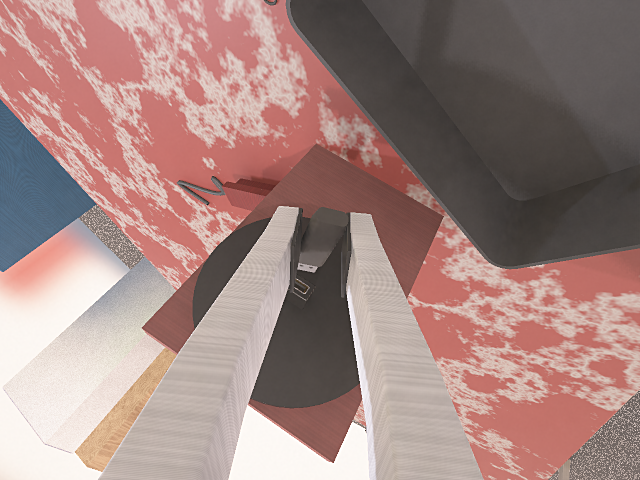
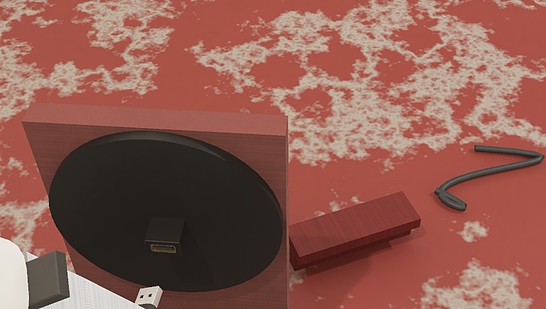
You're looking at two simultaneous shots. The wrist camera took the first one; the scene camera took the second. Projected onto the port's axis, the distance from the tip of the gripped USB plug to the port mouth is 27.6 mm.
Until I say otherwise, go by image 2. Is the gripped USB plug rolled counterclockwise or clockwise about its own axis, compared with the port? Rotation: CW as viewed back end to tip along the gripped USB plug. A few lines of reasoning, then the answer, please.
Across its tip, its midline runs from (142, 291) to (161, 288)
Matched to the port, that would run from (140, 287) to (162, 291)
So it's rolled about 25° counterclockwise
Answer: counterclockwise
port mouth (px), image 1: (298, 284)
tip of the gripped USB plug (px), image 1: (304, 267)
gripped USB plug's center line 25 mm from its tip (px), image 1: (315, 247)
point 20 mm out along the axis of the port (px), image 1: (303, 271)
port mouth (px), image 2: (163, 248)
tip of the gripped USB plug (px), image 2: (151, 289)
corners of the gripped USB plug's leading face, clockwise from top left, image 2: (139, 288), (158, 285), (163, 290), (144, 293)
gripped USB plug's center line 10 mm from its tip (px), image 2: (145, 305)
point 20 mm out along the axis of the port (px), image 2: (155, 278)
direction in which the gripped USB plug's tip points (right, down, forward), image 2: [0.18, -0.69, 0.70]
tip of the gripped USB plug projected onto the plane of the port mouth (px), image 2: (162, 247)
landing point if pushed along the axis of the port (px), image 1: (297, 286)
